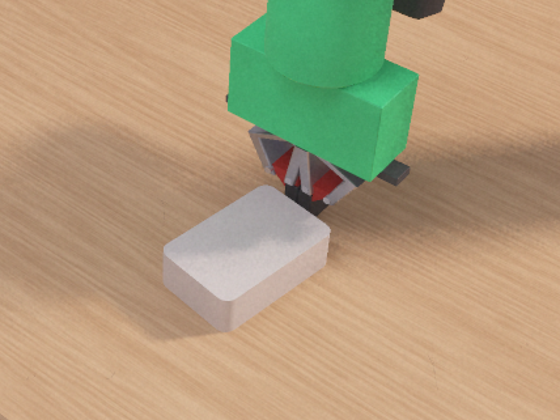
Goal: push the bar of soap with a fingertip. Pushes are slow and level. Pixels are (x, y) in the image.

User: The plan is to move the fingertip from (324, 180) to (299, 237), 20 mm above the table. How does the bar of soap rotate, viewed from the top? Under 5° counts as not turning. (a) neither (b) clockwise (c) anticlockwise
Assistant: b
